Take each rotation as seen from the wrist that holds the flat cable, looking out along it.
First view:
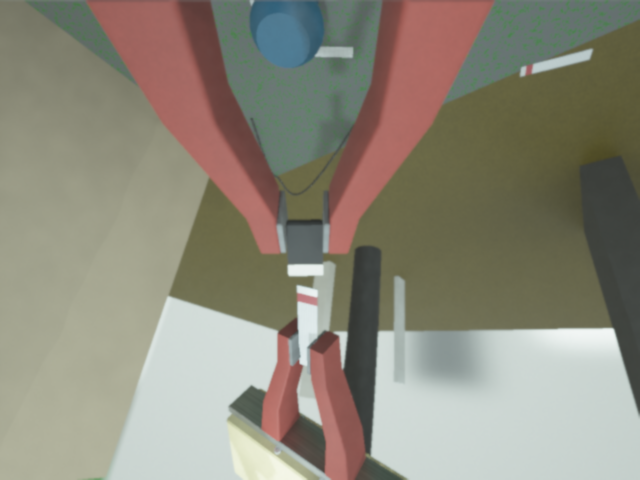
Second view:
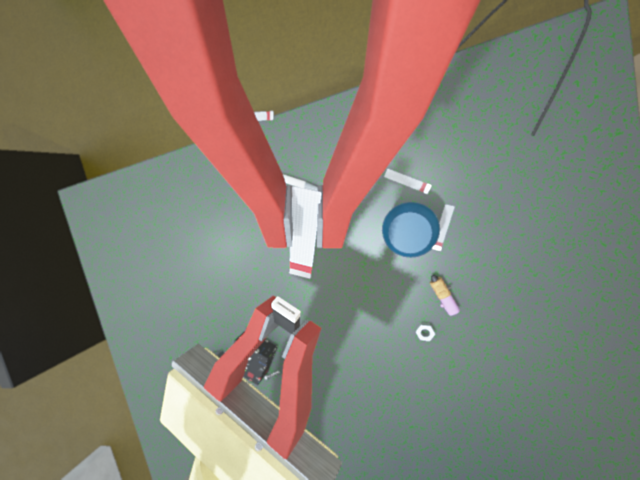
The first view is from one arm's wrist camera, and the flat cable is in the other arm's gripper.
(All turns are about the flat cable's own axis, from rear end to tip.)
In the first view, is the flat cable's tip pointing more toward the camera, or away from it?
toward
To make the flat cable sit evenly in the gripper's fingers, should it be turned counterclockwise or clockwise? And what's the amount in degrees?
14 deg counterclockwise
